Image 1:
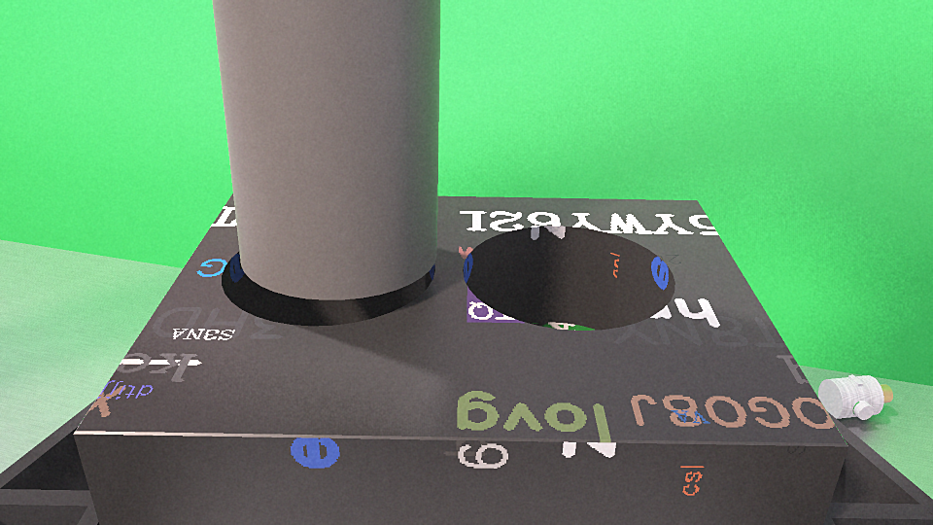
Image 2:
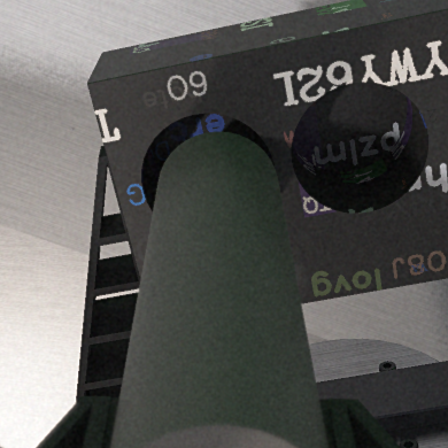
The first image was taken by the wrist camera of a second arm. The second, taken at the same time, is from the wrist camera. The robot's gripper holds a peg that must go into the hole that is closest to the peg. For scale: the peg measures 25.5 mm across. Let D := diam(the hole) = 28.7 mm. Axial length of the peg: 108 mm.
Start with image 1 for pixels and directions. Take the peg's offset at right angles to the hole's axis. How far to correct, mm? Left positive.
1.5 mm
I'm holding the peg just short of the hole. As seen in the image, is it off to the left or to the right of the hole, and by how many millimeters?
To the right, 1.5 mm
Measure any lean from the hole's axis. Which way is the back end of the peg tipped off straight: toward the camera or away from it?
The back end is tipped away from the camera.
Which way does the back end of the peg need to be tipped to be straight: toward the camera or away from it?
The back end needs to be tipped toward the camera.
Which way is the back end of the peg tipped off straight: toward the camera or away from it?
The back end is tipped away from the camera.
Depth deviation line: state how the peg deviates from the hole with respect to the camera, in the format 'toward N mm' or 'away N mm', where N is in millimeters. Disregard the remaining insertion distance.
toward 2.1 mm
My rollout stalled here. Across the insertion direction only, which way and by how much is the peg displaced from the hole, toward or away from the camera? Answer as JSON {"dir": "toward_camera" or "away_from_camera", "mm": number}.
{"dir": "toward_camera", "mm": 2.1}
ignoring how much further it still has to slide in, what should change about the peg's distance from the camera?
make it farther
